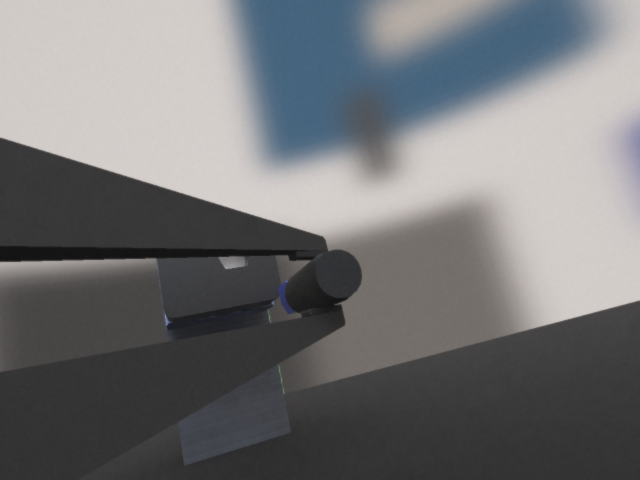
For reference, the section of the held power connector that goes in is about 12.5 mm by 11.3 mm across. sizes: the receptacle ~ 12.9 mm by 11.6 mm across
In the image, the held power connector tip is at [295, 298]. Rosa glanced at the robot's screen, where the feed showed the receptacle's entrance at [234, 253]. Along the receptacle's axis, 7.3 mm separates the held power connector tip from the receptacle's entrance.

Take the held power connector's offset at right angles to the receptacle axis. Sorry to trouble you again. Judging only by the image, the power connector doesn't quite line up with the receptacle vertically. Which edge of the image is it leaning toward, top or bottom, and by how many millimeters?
Bottom, 18 mm
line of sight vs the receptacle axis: 16°
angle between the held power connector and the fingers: 59°
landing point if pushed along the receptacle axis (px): [291, 301]
